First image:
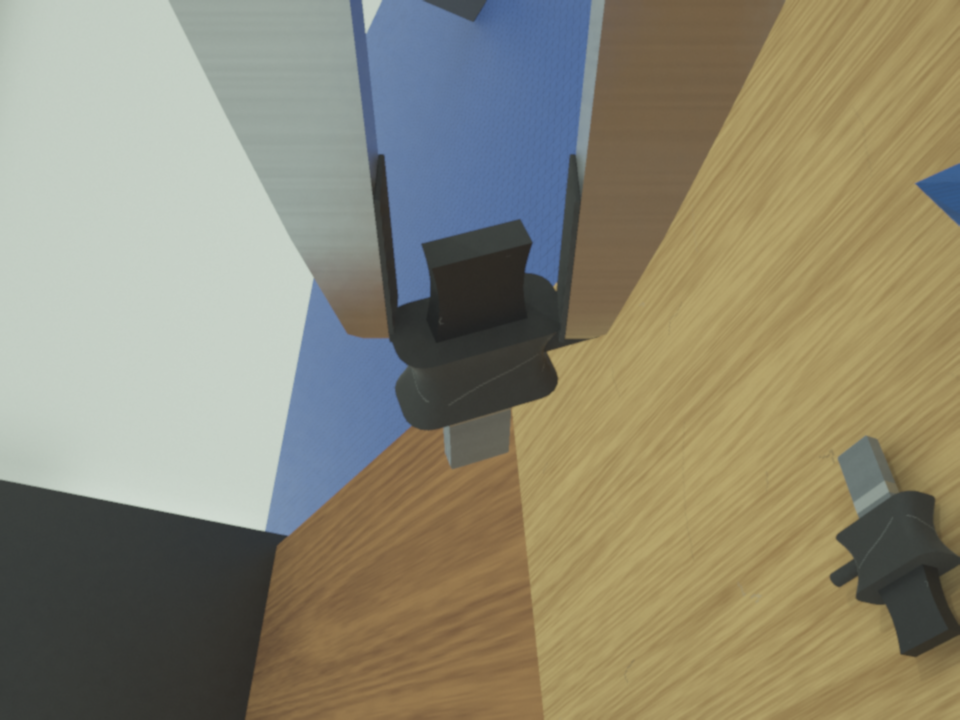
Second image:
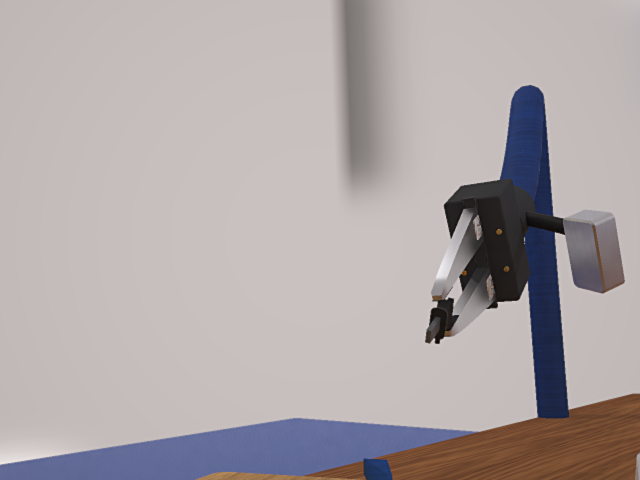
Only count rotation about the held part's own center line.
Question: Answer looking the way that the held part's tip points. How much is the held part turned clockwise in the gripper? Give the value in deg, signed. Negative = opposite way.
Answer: -19
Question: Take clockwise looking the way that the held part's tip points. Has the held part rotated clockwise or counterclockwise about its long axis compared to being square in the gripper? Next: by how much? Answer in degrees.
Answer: 19° counterclockwise
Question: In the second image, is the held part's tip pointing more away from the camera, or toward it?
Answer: toward
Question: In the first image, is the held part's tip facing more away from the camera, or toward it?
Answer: away
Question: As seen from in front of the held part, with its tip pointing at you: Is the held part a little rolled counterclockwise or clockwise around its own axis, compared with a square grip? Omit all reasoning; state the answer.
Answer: clockwise
